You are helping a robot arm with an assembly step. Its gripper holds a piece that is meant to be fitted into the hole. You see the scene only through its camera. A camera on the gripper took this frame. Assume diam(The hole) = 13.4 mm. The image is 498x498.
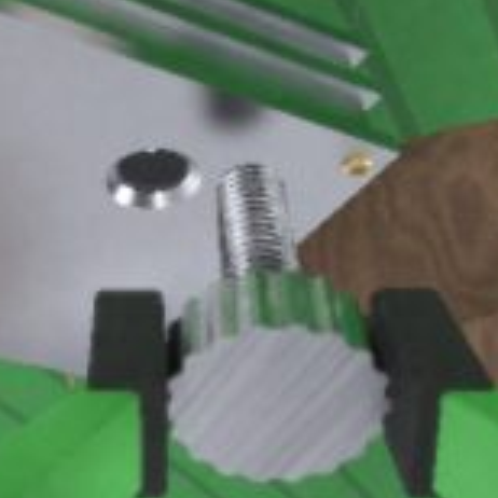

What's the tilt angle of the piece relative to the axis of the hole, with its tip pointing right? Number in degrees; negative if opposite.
2.6
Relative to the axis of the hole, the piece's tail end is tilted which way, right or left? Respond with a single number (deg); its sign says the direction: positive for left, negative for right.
2.6
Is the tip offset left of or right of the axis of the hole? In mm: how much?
Right, 16.4 mm
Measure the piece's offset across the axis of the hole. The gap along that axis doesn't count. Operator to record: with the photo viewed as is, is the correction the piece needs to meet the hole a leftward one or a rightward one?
Leftward
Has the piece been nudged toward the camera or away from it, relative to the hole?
Toward it
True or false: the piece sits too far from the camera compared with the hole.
False
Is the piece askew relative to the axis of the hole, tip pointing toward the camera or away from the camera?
Away
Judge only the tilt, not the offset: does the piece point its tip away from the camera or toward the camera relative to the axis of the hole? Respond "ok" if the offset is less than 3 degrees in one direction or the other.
Away
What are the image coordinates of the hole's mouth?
[153, 179]
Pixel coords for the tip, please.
[249, 189]
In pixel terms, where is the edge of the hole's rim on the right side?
[190, 175]
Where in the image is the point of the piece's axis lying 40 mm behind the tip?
[271, 368]
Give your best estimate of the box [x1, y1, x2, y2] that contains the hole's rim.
[116, 156, 190, 201]
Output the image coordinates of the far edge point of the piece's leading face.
[251, 216]
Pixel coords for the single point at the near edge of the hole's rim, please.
[149, 156]
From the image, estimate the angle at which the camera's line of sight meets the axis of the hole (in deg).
52.4 degrees
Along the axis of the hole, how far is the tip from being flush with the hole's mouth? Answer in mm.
8.0 mm
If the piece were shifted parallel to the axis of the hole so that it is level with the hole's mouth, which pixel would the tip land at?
[243, 153]
